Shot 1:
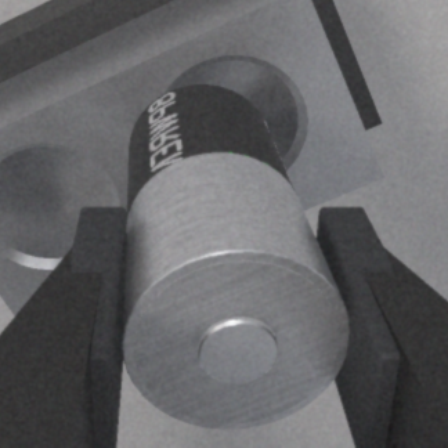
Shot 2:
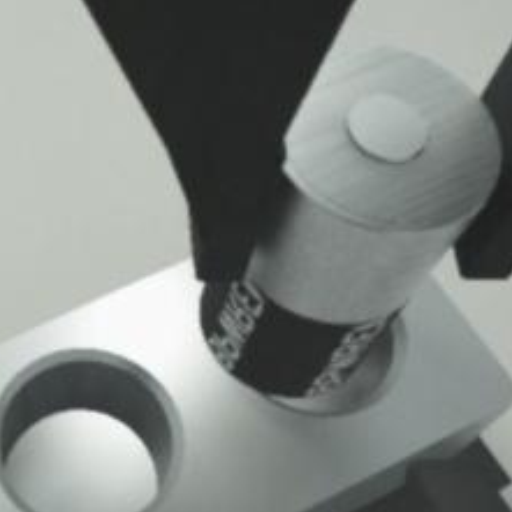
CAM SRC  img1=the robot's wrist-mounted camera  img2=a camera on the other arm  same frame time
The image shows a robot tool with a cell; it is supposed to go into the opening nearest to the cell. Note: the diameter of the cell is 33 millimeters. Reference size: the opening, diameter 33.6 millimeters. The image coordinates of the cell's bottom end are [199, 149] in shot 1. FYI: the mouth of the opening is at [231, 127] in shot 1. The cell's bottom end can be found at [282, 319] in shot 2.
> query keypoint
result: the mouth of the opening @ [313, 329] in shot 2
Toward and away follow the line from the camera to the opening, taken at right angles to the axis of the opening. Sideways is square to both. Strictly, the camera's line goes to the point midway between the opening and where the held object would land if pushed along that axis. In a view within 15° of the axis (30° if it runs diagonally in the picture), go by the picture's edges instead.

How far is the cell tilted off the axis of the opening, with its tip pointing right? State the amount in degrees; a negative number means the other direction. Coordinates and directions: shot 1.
-1
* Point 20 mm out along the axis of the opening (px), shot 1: [241, 168]
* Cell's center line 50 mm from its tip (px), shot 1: [227, 295]
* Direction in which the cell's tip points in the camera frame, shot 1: [-0.04, -0.36, 0.93]
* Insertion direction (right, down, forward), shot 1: [-0.02, -0.36, 0.93]
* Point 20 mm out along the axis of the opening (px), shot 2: [339, 283]
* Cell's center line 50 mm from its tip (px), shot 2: [360, 175]
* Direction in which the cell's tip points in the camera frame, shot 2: [-0.02, 0.49, 0.87]
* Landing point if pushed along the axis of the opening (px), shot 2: [273, 336]
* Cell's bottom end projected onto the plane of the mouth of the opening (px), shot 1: [197, 133]

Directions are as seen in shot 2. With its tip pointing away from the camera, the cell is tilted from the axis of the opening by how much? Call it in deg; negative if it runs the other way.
-1
